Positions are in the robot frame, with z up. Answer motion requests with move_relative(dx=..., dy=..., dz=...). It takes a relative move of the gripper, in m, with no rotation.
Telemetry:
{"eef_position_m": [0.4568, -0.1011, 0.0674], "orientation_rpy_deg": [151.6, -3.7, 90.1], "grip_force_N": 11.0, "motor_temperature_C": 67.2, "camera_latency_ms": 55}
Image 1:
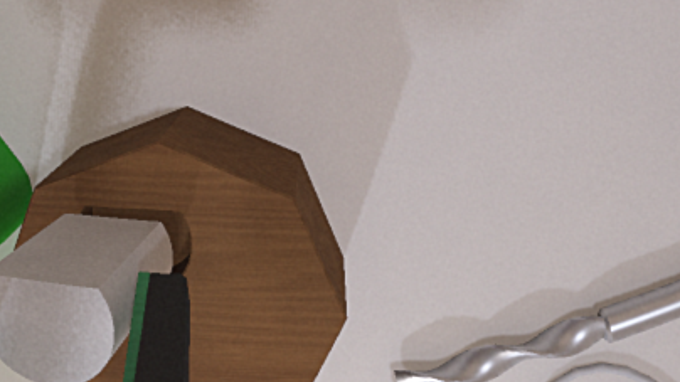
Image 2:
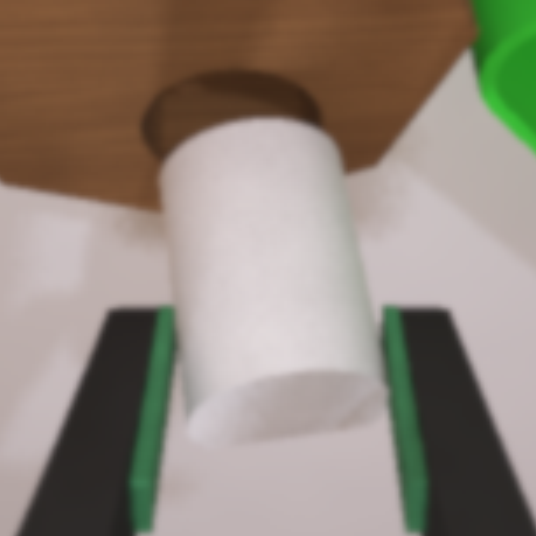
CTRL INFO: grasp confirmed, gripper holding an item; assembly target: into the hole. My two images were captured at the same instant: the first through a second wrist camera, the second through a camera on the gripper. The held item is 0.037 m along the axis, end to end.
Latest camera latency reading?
55 ms
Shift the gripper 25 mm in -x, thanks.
move_relative(dx=-0.0250, dy=0.0000, dz=0.0000)
